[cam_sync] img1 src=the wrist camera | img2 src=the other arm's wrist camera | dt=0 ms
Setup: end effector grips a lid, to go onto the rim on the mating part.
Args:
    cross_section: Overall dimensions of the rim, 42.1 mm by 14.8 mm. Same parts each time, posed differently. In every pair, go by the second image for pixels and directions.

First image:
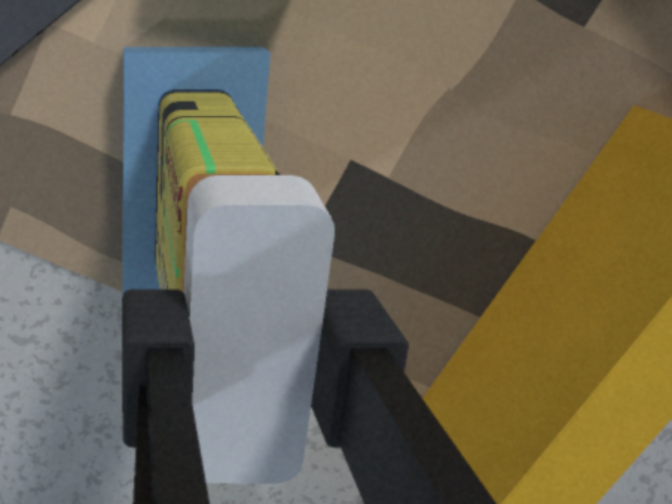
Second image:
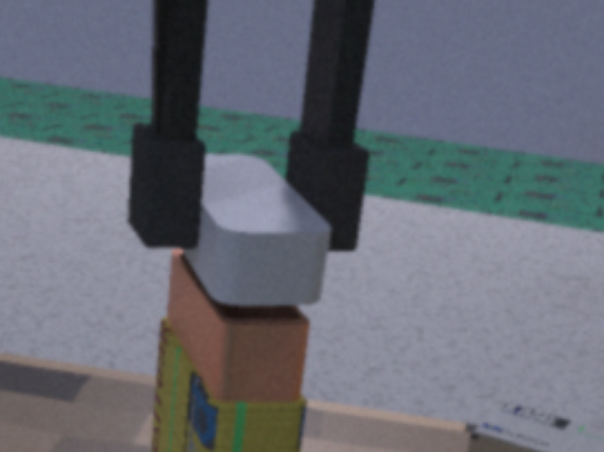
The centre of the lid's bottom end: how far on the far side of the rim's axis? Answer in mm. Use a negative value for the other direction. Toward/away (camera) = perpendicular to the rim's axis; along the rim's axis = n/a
3.2

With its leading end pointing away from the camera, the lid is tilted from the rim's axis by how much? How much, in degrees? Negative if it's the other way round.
3

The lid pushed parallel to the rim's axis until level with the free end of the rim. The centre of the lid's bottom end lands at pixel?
(234, 278)

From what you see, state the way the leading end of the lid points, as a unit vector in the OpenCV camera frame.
[-0.09, 0.88, 0.46]

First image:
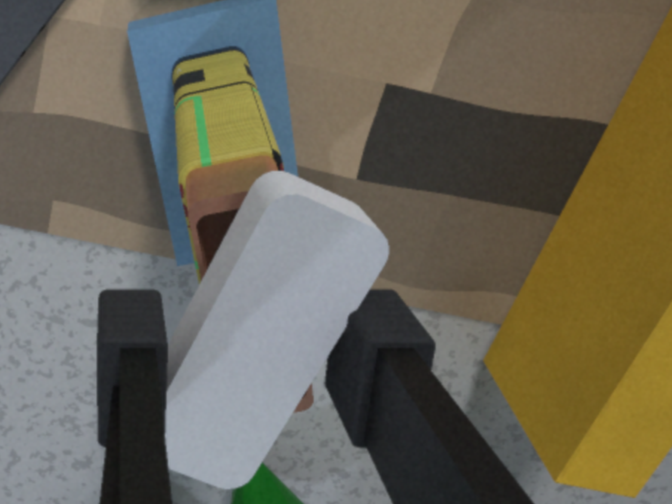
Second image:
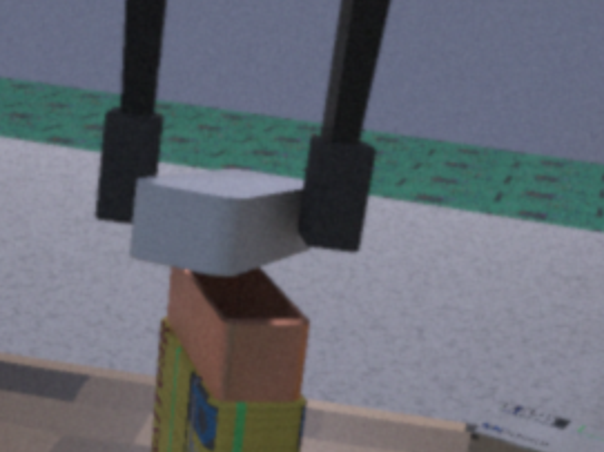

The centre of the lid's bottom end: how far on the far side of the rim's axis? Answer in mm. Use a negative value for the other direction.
1.8

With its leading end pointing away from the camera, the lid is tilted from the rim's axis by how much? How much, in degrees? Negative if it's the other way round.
-6

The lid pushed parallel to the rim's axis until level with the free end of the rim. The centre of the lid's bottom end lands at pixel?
(224, 279)

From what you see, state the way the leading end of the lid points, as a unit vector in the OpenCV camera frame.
[-0.13, 0.94, 0.31]
